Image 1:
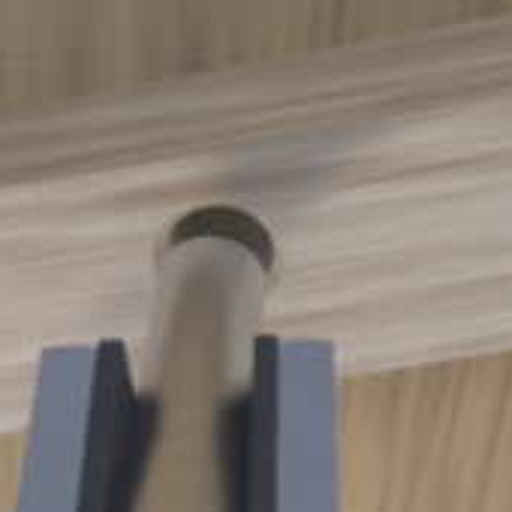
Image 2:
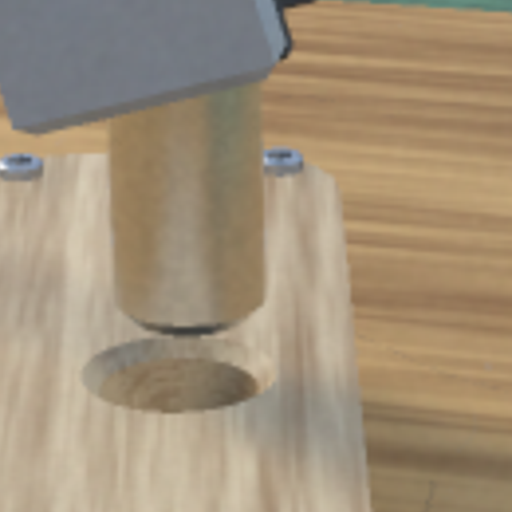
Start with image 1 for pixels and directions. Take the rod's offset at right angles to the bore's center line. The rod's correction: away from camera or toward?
Away from the camera.
